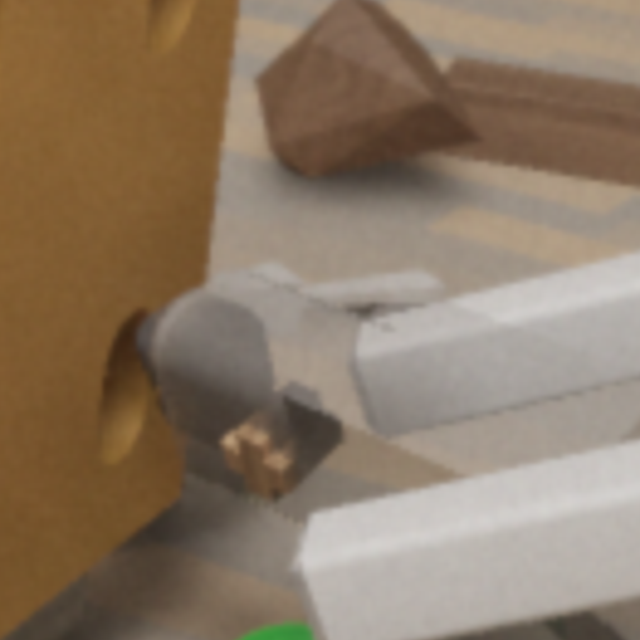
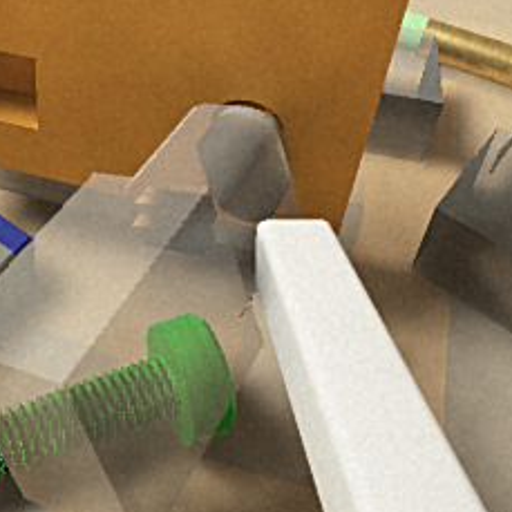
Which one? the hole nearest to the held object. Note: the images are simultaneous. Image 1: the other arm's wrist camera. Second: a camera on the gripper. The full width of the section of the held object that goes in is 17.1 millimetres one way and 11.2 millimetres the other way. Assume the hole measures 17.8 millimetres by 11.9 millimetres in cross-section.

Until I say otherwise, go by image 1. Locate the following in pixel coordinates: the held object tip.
(157,345)

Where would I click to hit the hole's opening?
(126,387)

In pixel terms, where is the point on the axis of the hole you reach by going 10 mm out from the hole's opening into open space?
(209,411)

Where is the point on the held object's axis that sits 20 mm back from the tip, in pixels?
(297,408)

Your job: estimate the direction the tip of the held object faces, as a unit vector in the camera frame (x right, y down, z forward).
[-0.70, -0.33, 0.64]

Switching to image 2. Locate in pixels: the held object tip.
(267,133)

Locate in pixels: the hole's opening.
(244,141)

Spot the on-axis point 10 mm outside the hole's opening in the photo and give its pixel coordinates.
(234,185)

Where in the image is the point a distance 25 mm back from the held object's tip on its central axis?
(191,239)

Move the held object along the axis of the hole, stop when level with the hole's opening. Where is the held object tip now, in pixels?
(269,127)

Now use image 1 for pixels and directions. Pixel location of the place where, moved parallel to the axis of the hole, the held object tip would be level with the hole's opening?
(144,342)

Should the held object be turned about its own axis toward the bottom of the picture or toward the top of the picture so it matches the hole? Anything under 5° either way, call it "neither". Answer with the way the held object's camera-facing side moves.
up

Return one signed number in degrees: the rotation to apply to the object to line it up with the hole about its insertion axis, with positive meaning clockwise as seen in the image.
25

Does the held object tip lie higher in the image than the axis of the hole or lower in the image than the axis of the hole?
higher

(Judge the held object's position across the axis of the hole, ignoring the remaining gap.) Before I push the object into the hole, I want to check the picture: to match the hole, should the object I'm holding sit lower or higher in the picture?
lower

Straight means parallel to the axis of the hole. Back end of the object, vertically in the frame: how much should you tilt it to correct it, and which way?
7°, up

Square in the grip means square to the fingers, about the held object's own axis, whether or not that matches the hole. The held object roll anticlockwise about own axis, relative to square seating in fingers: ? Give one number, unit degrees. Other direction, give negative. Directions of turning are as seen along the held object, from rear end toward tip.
+22

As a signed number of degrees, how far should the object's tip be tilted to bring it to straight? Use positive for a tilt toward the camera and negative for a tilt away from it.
+16°

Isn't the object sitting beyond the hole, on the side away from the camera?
Yes
